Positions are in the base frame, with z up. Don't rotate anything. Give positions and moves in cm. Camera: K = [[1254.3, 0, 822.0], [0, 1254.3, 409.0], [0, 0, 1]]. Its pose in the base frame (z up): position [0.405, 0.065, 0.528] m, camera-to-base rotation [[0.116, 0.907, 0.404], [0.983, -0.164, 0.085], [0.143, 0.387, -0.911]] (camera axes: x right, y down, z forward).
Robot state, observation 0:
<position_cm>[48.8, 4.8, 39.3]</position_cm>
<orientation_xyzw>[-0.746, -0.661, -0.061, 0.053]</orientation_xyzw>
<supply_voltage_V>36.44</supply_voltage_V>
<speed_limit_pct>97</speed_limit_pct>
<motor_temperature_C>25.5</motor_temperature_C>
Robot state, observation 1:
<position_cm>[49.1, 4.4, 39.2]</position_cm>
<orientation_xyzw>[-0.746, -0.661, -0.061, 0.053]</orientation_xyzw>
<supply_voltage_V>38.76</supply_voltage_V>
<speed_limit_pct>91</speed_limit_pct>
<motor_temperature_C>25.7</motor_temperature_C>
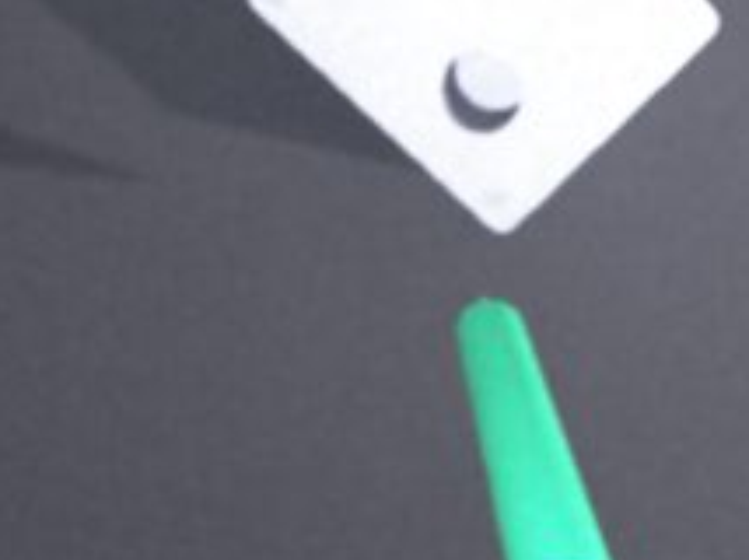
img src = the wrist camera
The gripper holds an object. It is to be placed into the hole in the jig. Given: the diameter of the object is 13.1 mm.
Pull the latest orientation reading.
[-0.746, -0.661, -0.061, 0.053]
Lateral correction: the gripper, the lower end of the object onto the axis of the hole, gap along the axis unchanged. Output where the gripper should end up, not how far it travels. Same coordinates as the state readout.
[44.7, 5.3, 39.2]
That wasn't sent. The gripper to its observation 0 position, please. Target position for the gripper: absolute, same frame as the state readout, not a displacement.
[48.8, 4.8, 39.3]
